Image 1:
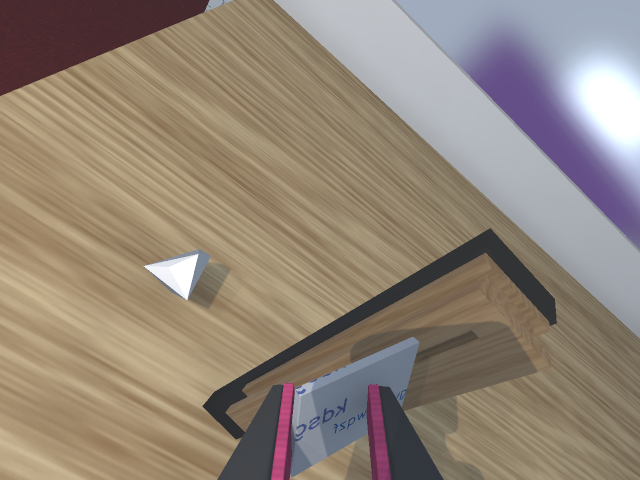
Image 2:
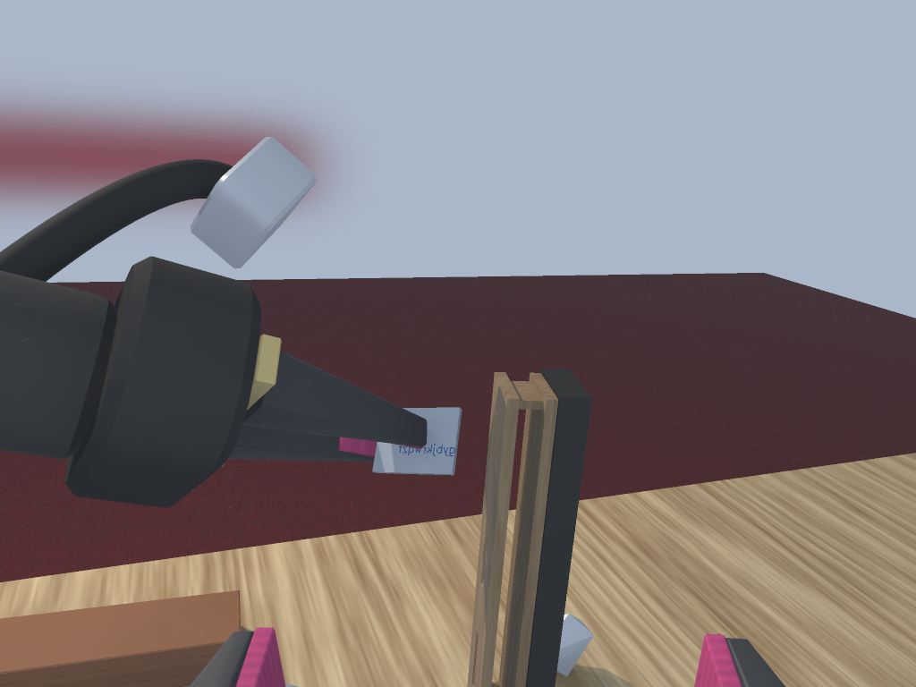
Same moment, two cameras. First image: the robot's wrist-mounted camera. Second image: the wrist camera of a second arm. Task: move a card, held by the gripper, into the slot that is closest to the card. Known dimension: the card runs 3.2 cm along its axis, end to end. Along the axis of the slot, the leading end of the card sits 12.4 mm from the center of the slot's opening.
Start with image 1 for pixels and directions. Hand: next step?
Tilt the card's tail end 31 degrees to the right and 7 degrees away from the viewer, pivoting on its leading end. Turn it 40 degrees clockwise, as seen from its tail end. Move the card 4.9 mm to the right and 0.9 mm away from the viewer. Then push it straight in.
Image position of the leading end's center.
[406, 377]
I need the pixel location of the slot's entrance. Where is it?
[435, 351]
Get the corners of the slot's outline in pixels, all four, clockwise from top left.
[399, 361], [471, 332], [478, 340], [405, 368]
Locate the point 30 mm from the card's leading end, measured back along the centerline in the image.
[301, 431]
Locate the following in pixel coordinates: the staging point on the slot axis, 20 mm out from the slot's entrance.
[418, 414]
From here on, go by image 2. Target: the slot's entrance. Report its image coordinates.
[494, 440]
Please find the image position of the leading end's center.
[457, 440]
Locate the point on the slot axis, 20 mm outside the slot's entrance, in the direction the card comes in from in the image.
[437, 440]
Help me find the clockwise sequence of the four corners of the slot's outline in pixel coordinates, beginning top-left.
[496, 406], [498, 409], [492, 474], [491, 470]
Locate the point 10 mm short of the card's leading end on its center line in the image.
[431, 440]
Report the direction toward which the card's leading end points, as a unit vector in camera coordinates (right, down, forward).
[0.92, -0.05, -0.40]
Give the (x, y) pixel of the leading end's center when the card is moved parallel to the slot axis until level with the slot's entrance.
[491, 441]
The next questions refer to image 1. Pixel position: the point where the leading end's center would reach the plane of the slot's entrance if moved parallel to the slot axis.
[418, 342]
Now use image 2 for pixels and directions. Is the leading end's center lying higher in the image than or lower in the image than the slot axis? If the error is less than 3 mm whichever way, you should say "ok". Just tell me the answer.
ok
